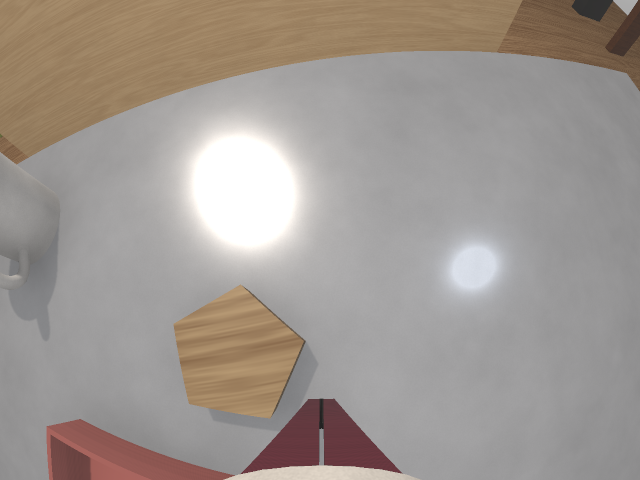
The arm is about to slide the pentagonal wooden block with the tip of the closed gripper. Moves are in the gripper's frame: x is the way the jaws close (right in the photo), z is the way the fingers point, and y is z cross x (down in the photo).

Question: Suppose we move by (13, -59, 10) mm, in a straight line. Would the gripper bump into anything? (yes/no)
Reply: no
